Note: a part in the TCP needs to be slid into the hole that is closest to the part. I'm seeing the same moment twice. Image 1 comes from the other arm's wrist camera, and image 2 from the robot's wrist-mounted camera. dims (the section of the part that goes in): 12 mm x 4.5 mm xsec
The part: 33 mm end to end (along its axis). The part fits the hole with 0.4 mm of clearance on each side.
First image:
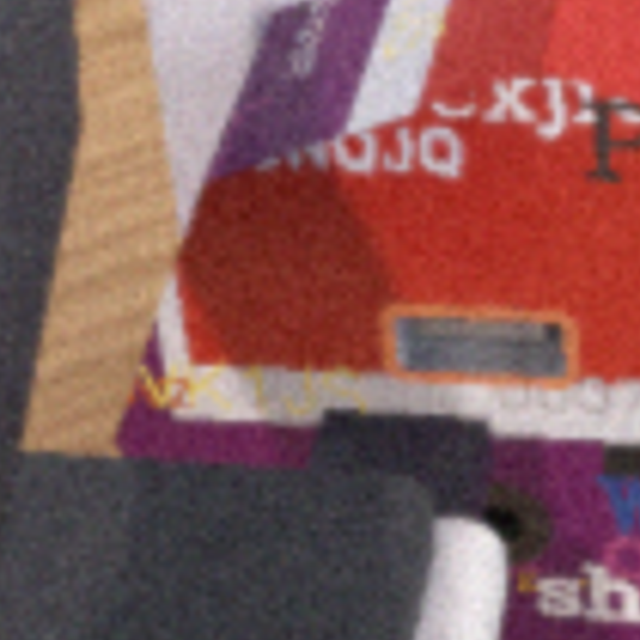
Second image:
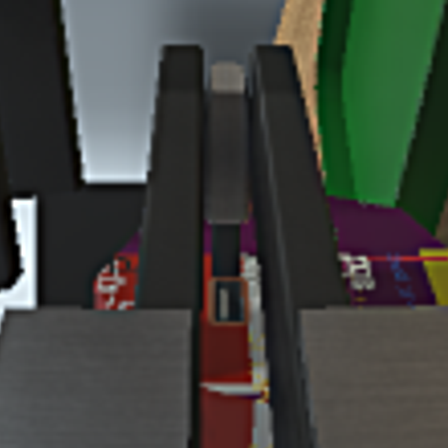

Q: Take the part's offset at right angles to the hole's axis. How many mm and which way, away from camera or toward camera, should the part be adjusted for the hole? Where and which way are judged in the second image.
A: 3.4 mm away from the camera.
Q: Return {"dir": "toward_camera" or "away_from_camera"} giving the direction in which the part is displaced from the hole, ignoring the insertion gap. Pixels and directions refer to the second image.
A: {"dir": "toward_camera"}
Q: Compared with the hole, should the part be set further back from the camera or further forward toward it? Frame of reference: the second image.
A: Further back
